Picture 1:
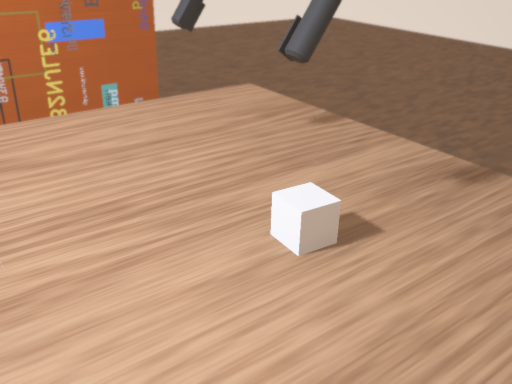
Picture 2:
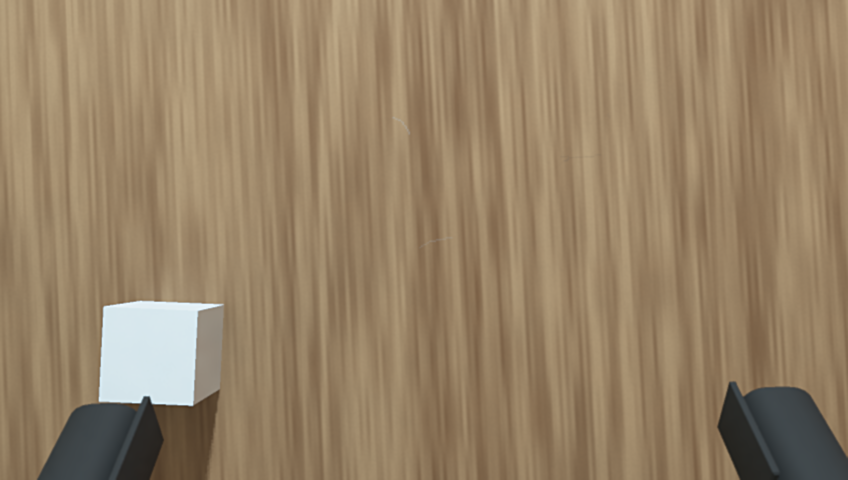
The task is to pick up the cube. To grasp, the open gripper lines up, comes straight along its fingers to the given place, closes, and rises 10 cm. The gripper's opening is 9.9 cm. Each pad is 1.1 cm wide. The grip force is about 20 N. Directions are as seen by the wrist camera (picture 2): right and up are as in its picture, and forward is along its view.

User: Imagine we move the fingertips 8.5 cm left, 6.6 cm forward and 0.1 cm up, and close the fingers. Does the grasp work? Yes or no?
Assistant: Yes

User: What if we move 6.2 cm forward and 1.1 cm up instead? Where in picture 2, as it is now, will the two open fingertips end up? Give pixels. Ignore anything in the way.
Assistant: (241, 318) and (627, 308)

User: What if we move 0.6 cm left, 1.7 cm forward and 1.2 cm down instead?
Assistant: (157, 455) and (657, 444)

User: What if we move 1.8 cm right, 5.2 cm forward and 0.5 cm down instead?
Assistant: (305, 389) and (710, 379)

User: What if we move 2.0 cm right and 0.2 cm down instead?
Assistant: (271, 429) and (837, 415)
